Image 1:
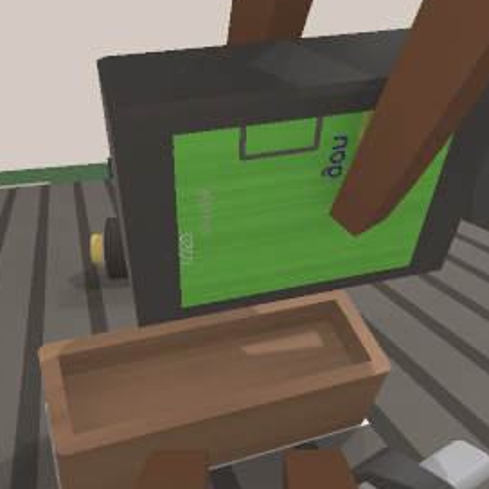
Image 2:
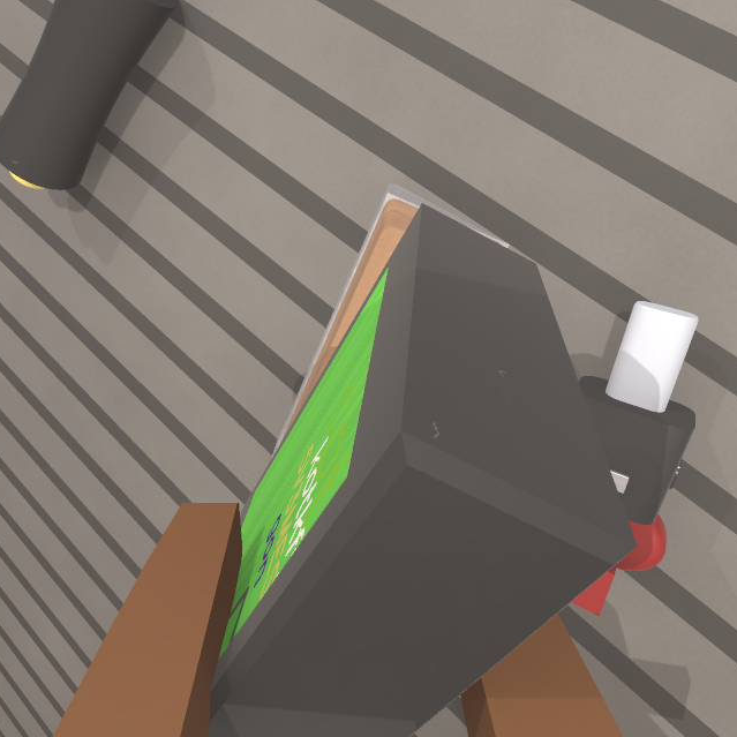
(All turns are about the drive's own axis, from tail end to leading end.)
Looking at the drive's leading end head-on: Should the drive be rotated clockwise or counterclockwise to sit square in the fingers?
clockwise
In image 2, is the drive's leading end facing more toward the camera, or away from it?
away
